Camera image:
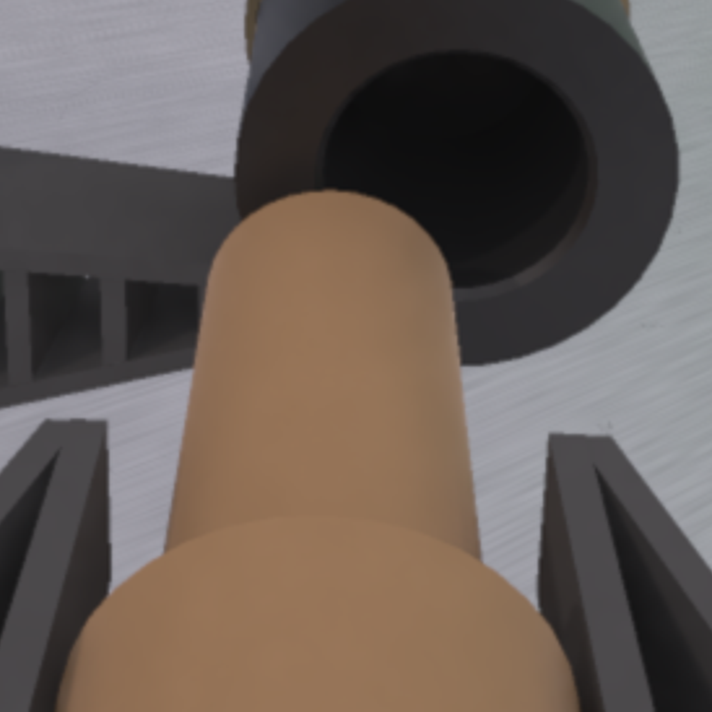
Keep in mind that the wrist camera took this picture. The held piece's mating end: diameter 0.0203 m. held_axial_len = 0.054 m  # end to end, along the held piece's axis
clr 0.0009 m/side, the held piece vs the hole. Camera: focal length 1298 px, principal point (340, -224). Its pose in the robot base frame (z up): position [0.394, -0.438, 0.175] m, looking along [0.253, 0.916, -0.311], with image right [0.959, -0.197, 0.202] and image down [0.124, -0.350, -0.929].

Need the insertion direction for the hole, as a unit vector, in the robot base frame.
[0.23, 0.97, -0.06]
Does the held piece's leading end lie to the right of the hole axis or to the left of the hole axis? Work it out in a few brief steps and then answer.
Leading end at (329, 283), hole at (455, 178)
Gap along the axis ≈ 0.2 mm
Pushed straight in, it lands at (329, 281)
Its miss has a component of 130.3 px left
Scale that way ≈ 11.96 px/mm
Offset = 130.3 / 11.96 = 10.9 mm
Final answer: left
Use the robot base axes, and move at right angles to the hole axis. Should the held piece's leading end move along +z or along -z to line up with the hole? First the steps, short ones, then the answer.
Move right ≈ 10.9 mm, along [0.95, -0.21, 0.25]
Move to the far side ≈ -9.4 mm, along [0.23, -0.11, -0.97]
z: 10.9 × 0.25 + -9.4 × -0.97 = 11.8 mm
Final answer: +z
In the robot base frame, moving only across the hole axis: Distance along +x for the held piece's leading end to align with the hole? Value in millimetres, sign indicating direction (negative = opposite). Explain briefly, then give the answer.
Move right ≈ 10.9 mm, along [0.95, -0.21, 0.25]
Move to the far side ≈ -9.4 mm, along [0.23, -0.11, -0.97]
x: 10.9 × 0.95 + -9.4 × 0.23 = 8.2 mm
Final answer: 8.2
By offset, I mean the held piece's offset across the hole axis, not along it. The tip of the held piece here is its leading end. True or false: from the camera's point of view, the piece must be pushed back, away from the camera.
False
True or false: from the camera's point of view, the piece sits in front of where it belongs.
False
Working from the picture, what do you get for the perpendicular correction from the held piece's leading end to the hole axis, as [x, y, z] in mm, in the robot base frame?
[8.1, -1.2, 11.8]
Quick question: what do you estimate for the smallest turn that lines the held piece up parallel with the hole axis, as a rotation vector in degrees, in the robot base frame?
[0, 0, 0]
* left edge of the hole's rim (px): (322, 183)
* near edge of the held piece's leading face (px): (325, 198)
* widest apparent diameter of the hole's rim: 267 px
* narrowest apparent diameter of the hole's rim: 235 px
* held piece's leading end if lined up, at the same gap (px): (456, 180)
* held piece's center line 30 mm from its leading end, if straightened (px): (319, 589)
